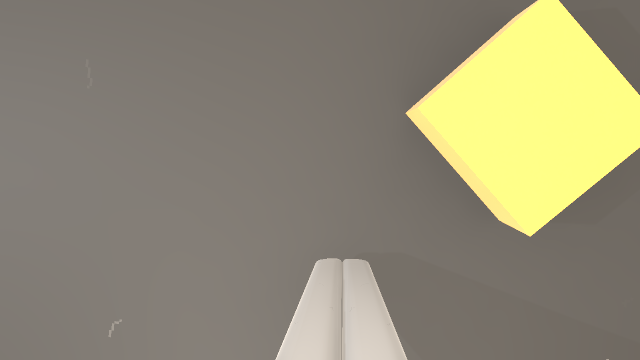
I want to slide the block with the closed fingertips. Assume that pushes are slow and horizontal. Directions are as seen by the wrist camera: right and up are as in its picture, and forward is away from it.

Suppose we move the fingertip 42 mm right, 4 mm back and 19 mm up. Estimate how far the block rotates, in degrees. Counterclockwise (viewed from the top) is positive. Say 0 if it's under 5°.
19
